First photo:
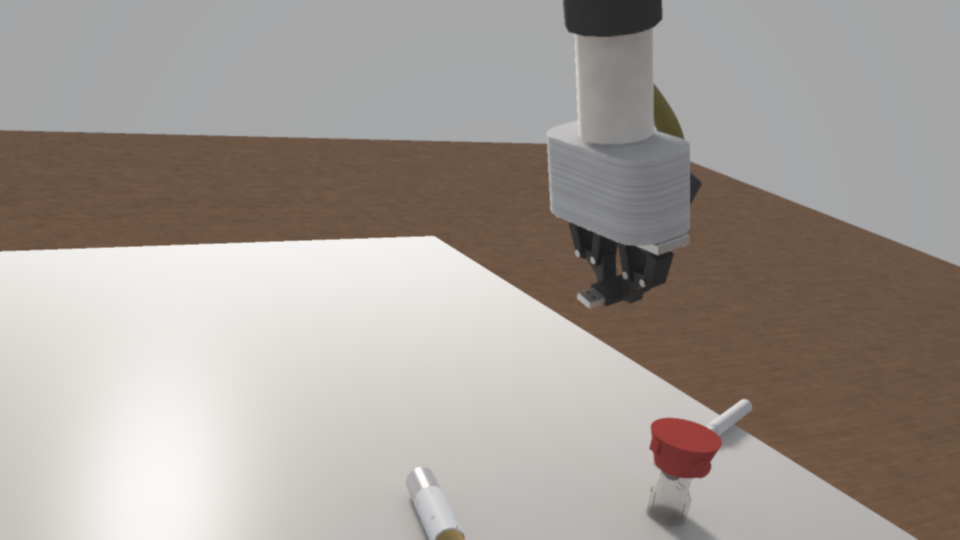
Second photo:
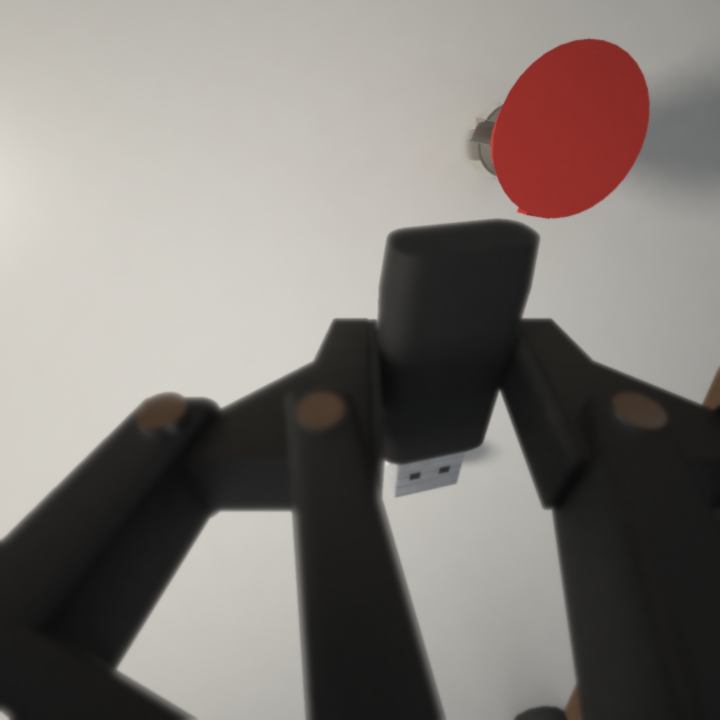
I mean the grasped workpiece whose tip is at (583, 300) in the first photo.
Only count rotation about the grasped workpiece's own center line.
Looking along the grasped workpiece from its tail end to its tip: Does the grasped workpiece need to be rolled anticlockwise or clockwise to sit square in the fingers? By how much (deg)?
14 deg clockwise

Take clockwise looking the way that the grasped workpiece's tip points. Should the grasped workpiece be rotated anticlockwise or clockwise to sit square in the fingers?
clockwise

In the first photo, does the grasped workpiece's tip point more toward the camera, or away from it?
toward

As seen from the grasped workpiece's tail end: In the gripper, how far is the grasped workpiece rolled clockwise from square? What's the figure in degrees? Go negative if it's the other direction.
-14

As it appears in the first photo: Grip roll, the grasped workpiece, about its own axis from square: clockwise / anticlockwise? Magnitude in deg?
14 deg clockwise
